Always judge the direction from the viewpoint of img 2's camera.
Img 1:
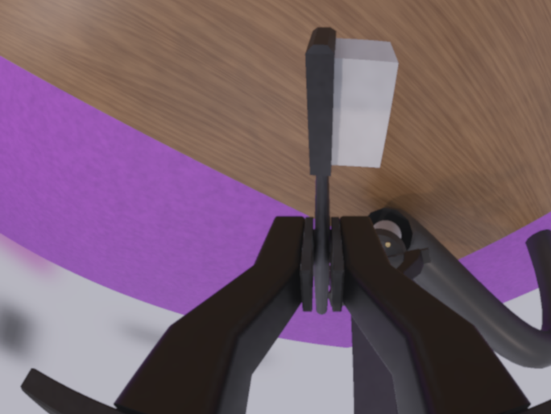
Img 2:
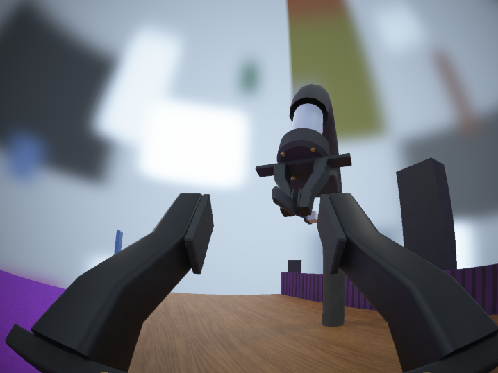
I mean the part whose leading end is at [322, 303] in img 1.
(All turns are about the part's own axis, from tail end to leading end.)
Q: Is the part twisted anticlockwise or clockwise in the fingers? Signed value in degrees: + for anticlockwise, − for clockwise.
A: +4
